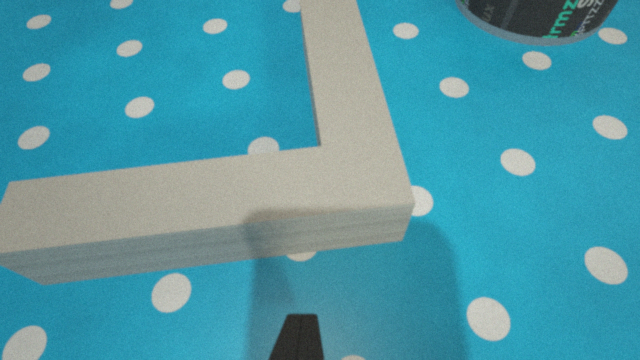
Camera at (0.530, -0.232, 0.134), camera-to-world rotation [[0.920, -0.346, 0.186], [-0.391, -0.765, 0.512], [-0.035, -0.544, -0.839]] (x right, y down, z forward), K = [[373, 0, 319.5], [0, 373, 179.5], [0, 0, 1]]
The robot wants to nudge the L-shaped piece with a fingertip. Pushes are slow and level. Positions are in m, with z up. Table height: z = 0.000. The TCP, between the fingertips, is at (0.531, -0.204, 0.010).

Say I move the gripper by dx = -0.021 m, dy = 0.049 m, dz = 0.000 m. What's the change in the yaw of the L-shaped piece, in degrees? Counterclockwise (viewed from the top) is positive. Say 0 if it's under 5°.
-12

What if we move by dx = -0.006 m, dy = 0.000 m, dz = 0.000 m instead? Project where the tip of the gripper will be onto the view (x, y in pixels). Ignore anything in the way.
(285, 331)

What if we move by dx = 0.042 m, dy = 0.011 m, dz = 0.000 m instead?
(401, 243)
